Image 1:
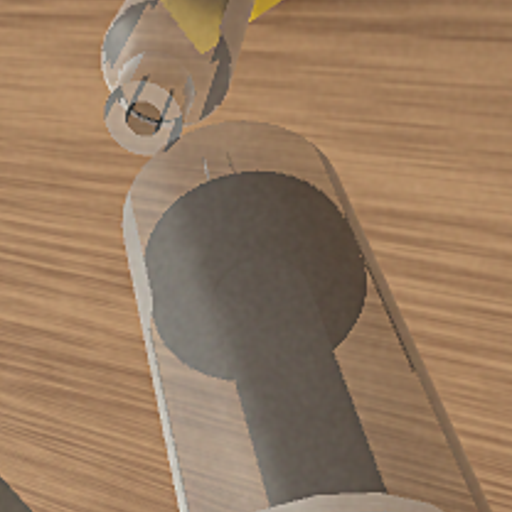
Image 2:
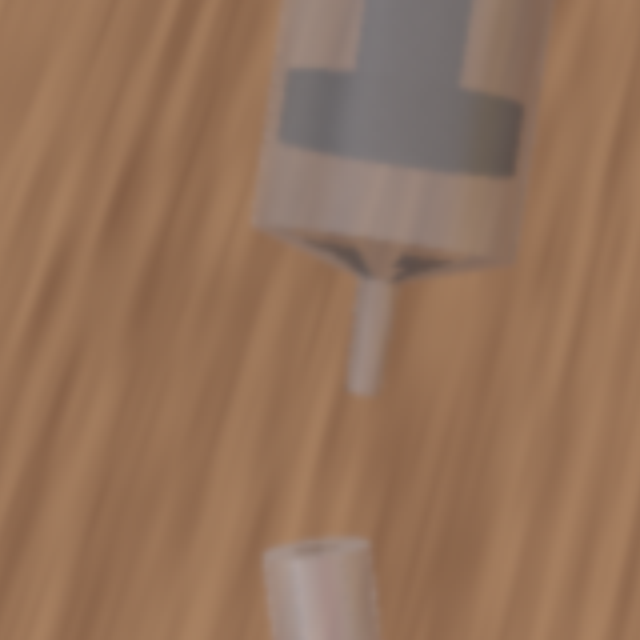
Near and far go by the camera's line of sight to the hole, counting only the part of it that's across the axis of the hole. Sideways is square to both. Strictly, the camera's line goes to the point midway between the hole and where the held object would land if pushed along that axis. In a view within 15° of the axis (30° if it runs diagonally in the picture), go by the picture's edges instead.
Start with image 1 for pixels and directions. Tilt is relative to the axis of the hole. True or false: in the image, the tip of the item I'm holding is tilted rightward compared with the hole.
False
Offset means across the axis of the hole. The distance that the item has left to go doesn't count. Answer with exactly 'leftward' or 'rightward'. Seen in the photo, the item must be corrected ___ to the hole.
leftward
